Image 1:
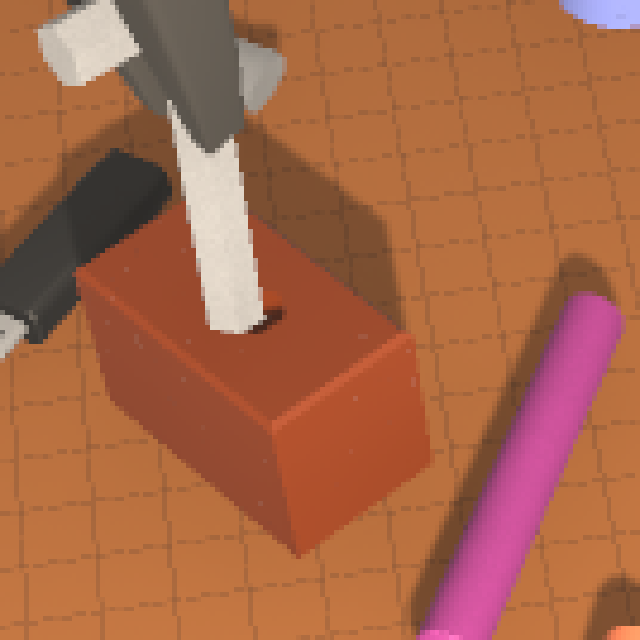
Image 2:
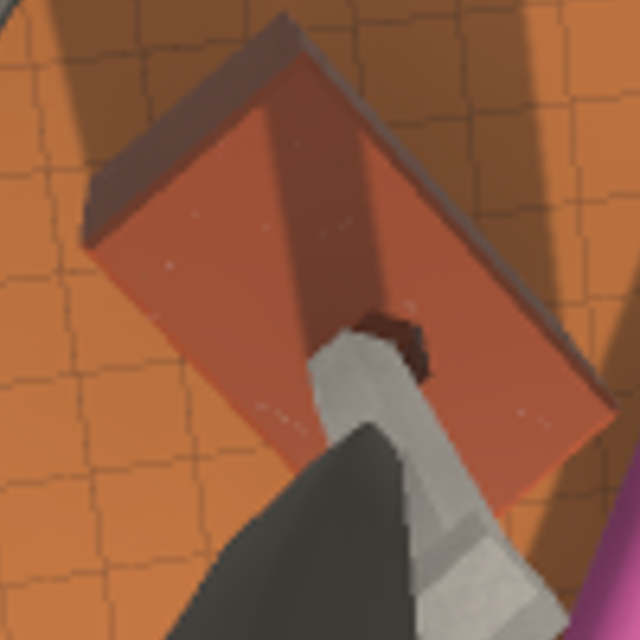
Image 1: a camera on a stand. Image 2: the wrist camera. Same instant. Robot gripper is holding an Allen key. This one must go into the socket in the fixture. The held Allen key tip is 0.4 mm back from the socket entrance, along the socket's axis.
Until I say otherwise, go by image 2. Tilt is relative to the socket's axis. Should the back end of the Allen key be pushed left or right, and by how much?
Left, 2°
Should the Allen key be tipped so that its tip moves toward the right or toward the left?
Its tip should move toward the right.
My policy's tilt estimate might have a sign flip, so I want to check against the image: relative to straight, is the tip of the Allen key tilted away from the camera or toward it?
The tip is tilted away from the camera.
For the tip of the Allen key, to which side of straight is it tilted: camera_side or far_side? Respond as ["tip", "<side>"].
["tip", "far_side"]
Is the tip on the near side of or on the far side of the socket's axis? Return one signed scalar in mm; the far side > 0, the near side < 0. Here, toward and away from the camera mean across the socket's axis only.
0.3
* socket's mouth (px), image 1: x=253, y=311
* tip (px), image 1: x=235, y=316
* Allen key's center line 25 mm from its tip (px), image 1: x=211, y=177
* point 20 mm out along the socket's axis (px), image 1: x=231, y=206
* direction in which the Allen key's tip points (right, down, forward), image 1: [0.01, 0.57, 0.82]
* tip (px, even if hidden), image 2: x=354, y=375
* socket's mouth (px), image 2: x=381, y=360
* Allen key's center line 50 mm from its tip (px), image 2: x=452, y=581
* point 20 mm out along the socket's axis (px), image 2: x=410, y=438
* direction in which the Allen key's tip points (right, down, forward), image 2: [-0.18, -0.11, 0.98]
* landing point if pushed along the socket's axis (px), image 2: x=353, y=373
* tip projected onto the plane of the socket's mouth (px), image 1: x=235, y=317
